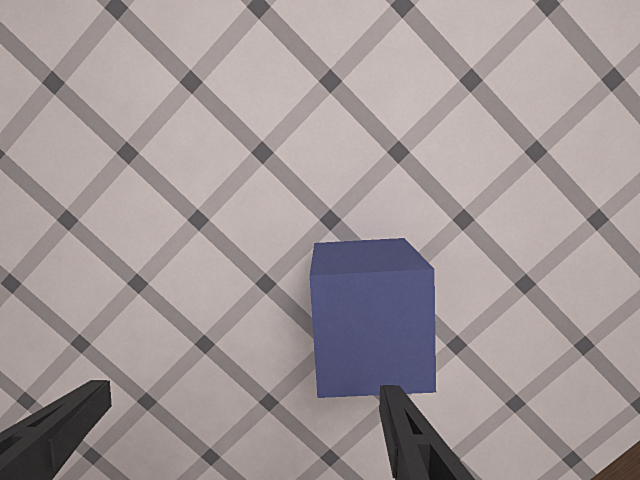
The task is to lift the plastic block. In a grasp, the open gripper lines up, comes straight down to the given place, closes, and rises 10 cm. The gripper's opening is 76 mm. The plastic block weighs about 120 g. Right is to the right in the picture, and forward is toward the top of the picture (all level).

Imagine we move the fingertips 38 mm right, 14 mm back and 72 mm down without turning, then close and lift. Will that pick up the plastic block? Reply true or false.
true

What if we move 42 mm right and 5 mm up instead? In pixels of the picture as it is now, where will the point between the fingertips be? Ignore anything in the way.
(398, 407)

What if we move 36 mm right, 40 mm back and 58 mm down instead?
(356, 412)
